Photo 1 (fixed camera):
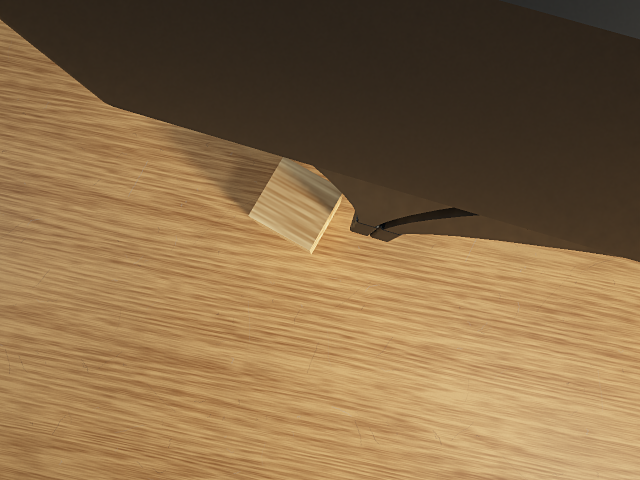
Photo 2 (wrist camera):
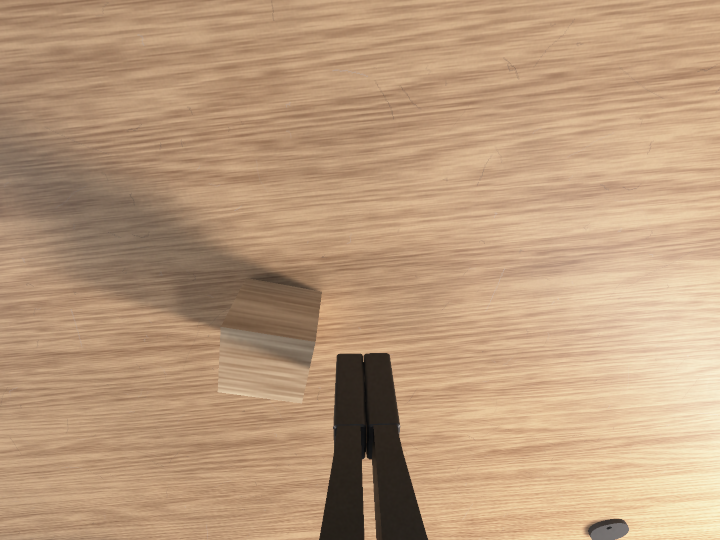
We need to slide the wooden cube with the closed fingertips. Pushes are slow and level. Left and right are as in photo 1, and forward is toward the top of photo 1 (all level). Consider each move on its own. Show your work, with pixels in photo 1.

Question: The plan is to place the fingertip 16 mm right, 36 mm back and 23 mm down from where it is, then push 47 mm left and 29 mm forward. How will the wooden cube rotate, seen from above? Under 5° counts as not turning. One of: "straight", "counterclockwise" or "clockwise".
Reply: Center of mass: [298, 209]
Path: [400, 298] to [306, 240]
Looking along the push, its line passes 11 mm left of the center of mass.
Pushing on the left turns it clockwise.
Answer: clockwise

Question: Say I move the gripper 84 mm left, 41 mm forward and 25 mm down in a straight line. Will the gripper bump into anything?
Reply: Path of the gripper's tip: [373, 219] to [202, 149]
Height above the table: 35 mm to 10 mm
After 13 mm, a finger hits the wooden cube at [333, 188].
Answer: Yes.
